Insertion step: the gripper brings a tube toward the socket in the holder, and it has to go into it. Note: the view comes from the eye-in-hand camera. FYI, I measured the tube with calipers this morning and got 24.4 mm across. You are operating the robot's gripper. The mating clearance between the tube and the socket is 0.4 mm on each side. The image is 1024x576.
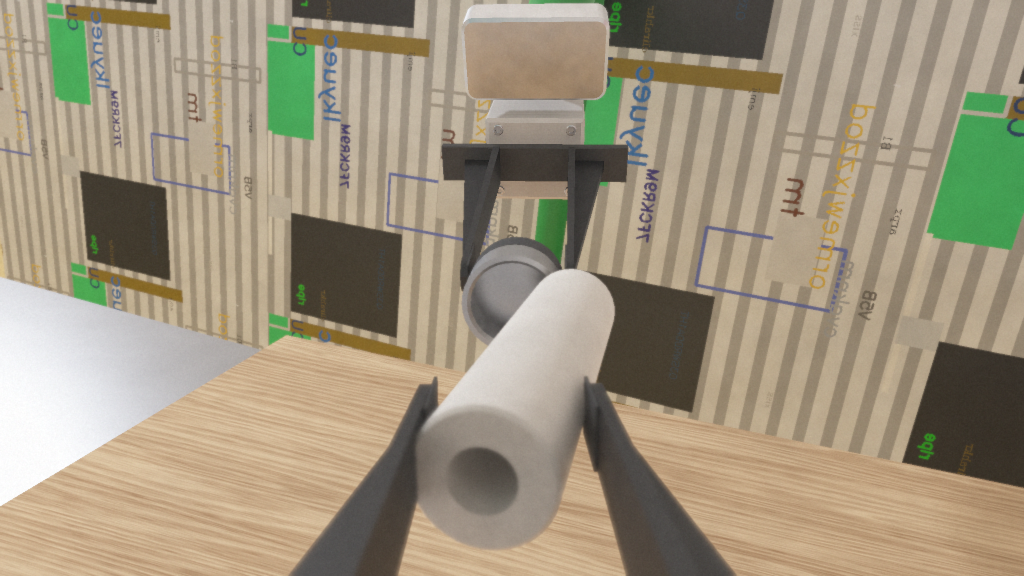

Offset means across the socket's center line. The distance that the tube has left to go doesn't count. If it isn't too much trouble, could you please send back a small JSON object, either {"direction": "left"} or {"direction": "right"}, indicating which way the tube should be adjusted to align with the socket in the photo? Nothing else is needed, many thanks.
{"direction": "left"}
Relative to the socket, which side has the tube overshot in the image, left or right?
Right
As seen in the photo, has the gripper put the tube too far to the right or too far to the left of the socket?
It has put it too far to the right.
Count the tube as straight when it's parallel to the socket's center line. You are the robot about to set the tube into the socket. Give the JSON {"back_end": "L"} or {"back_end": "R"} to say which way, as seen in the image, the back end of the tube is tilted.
{"back_end": "L"}
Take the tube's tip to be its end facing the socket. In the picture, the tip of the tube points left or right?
right
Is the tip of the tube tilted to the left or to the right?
The tip is tilted to the right.
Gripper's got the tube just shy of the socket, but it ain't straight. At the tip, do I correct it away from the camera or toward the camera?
Toward
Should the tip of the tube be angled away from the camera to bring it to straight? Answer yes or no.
no
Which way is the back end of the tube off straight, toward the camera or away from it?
Toward the camera, by 3°.
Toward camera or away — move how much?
1.9 mm away from the camera.
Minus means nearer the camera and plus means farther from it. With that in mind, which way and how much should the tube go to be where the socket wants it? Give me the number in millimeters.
+1.9 mm
